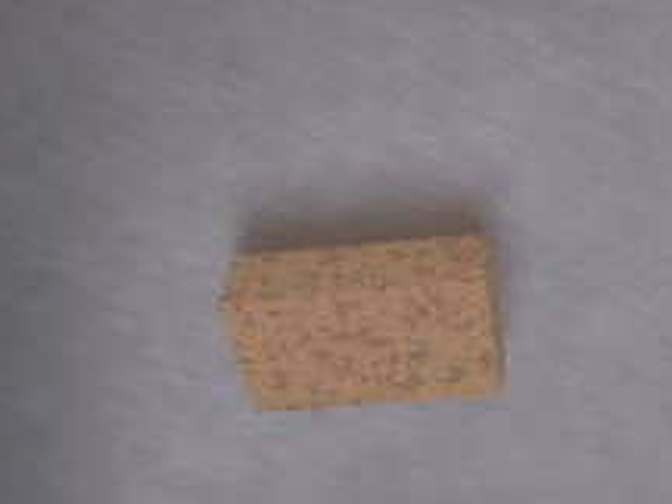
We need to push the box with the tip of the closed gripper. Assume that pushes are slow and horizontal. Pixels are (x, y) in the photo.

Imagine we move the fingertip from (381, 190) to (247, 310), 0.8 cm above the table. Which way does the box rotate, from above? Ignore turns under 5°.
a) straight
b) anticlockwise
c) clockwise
b
